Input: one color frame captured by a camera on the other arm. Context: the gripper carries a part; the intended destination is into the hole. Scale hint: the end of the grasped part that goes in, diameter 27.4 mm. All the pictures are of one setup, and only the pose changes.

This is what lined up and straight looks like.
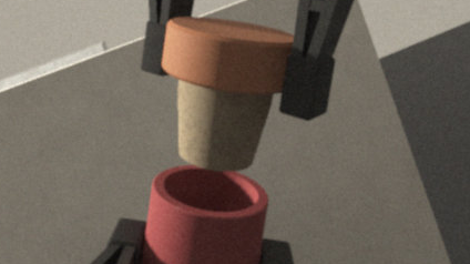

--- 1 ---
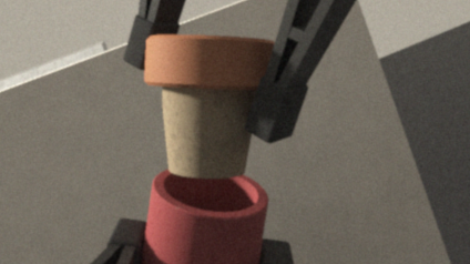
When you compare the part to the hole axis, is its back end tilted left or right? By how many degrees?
6° left

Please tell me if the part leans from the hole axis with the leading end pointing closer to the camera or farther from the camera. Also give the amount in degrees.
12° closer

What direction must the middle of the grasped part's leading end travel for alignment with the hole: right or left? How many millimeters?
1.9 mm right

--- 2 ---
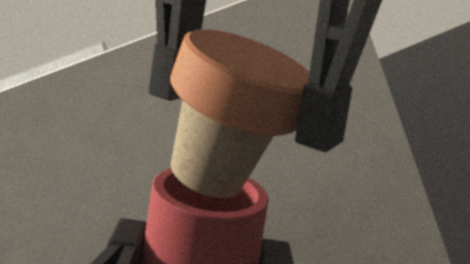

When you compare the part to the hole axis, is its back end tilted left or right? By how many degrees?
11° right

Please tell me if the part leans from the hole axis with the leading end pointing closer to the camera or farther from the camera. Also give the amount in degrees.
6° farther

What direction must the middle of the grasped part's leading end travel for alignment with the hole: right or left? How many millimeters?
1.9 mm right

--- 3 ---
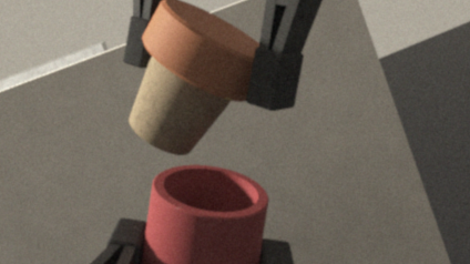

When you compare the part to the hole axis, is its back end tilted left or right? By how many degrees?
21° right

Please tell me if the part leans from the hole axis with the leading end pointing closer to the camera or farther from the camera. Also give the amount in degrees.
4° farther

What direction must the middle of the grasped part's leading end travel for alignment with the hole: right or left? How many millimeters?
17.4 mm right

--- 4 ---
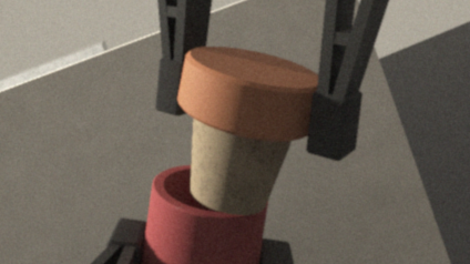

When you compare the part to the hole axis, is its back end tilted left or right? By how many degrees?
3° right

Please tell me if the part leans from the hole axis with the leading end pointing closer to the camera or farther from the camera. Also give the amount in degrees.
2° farther

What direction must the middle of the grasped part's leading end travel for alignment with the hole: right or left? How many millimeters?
5.2 mm left

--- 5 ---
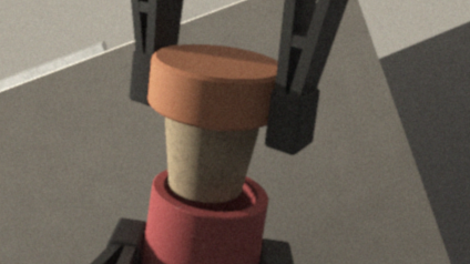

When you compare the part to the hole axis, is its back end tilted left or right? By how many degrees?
2° left

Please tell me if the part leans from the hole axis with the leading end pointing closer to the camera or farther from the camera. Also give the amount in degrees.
3° farther

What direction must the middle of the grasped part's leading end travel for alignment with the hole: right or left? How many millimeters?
1.7 mm right

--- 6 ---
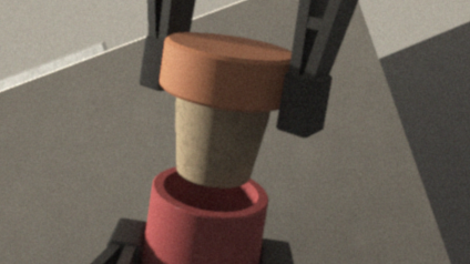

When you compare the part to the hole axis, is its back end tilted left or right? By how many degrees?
0°

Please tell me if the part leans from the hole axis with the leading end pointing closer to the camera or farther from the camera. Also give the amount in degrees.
0°

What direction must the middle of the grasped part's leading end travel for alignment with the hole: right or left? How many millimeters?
0.0 mm

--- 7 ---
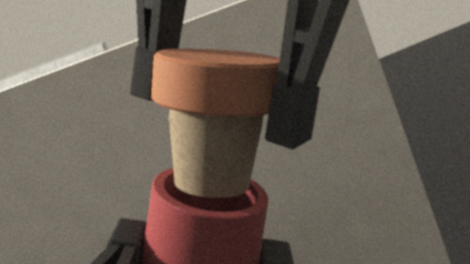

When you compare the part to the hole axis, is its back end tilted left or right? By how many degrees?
5° left

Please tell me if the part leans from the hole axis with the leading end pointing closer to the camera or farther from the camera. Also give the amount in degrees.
4° closer

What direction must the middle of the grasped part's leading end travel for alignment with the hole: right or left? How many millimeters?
0.1 mm left
